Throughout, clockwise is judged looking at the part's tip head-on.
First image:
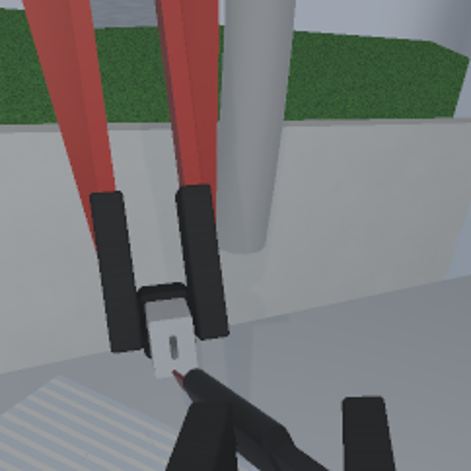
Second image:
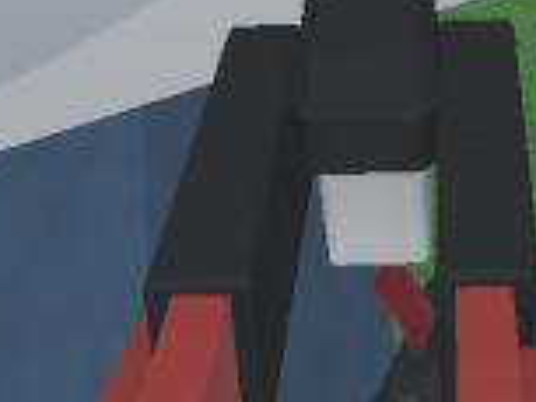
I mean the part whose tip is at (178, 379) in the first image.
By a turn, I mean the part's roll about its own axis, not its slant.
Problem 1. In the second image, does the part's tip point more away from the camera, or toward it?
Toward
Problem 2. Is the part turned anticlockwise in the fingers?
No
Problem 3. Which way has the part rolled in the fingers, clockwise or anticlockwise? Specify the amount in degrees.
Clockwise, 22.0°
